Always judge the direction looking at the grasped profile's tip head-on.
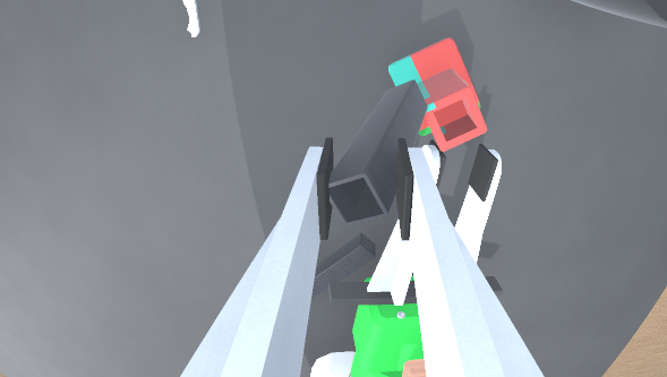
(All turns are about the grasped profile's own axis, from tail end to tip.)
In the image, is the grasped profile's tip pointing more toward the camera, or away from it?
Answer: away

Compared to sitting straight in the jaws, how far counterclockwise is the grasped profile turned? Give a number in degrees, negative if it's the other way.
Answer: -28

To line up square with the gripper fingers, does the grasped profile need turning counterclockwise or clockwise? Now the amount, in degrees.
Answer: counterclockwise, 28°
